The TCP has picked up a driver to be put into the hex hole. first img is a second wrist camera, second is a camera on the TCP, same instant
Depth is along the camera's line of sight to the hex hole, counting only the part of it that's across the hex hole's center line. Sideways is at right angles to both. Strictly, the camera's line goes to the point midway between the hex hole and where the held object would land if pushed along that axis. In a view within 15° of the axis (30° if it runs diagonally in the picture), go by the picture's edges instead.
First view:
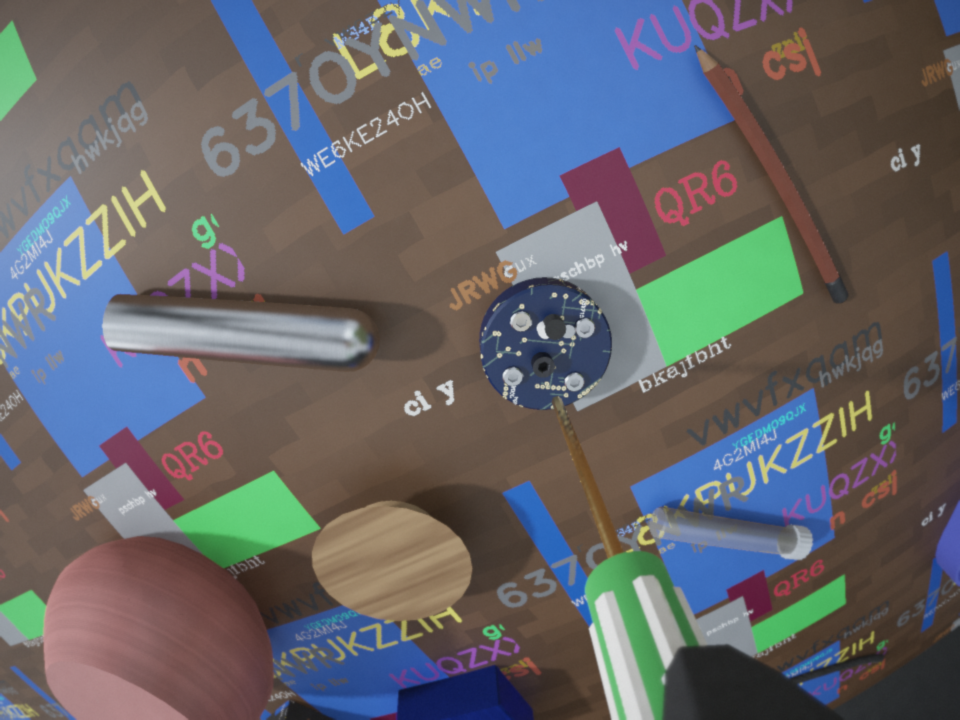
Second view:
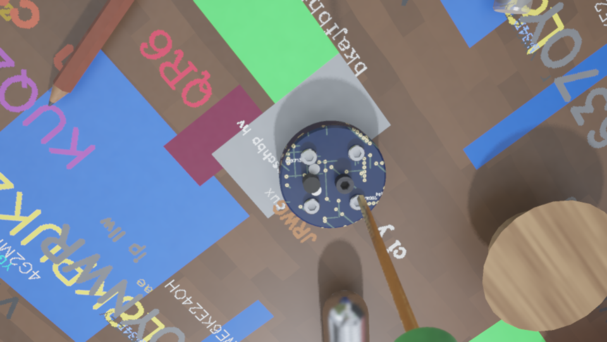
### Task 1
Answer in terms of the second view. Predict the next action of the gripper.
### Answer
Tilt the driver's back end 3.8° to the right, pivoting on its leading end. Twist it 3.0° anticlockwise, as seen from its back end. Shift the driver 3 mm to the left. Then guide it straight in.
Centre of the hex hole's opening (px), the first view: [543, 367]
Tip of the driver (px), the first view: [556, 400]
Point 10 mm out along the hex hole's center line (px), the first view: [548, 380]
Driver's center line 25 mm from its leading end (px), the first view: [571, 439]
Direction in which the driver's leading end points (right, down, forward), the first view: [-0.02, -0.32, 0.95]
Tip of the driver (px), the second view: [360, 198]
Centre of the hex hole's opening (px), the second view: [345, 185]
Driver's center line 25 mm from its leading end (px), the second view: [373, 229]
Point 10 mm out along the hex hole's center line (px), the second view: [349, 193]
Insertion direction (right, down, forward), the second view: [-0.08, -0.29, 0.95]
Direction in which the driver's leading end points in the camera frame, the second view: [-0.02, -0.32, 0.95]
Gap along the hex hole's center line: 19 mm
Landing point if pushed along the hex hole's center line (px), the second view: [351, 182]
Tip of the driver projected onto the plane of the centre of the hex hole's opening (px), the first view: [546, 374]
